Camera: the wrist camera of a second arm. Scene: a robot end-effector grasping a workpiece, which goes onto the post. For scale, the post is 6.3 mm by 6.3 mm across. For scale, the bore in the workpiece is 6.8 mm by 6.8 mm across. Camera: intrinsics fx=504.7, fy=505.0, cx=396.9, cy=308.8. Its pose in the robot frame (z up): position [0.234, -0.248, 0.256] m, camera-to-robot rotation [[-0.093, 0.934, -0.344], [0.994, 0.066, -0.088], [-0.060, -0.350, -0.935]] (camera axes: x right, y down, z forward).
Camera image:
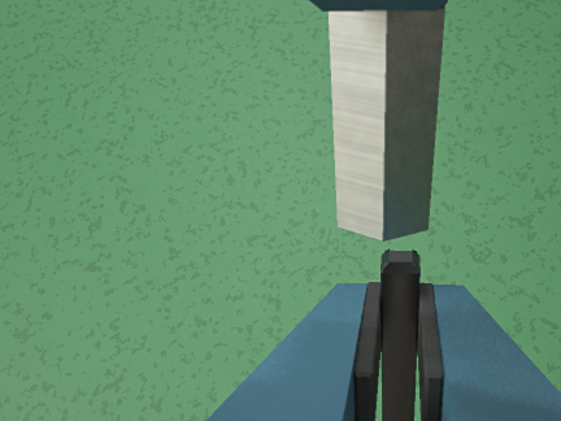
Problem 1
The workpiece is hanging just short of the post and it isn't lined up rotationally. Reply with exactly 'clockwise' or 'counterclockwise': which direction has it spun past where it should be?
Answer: clockwise
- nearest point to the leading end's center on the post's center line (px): (401, 184)
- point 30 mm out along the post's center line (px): (403, 46)

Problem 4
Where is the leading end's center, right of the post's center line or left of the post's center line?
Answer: left

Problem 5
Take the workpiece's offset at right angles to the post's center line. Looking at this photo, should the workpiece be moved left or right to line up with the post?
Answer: It should be moved right.

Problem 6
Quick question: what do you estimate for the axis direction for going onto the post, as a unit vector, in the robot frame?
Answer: [0.57, -0.01, -0.82]
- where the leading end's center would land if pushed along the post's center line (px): (384, 296)
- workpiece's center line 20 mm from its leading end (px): (386, 43)
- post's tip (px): (400, 256)

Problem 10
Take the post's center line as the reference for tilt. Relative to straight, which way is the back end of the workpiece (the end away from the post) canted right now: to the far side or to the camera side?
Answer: Camera side

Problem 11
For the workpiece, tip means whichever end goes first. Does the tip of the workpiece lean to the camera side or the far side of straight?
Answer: It leans to the far side, by 2°.
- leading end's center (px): (383, 218)

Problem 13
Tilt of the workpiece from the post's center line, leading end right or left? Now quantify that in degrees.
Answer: left, 1°

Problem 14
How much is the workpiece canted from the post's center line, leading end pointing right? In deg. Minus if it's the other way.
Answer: -1

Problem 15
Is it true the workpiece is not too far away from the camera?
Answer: Yes

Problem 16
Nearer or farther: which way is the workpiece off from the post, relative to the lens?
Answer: Nearer
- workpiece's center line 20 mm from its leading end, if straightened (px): (382, 42)
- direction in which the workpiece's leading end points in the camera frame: [-0.03, 0.80, 0.60]

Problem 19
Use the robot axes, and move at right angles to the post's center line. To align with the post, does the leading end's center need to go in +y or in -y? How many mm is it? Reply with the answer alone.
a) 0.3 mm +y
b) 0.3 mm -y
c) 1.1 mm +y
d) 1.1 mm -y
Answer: c

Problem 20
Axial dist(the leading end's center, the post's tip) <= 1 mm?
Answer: no
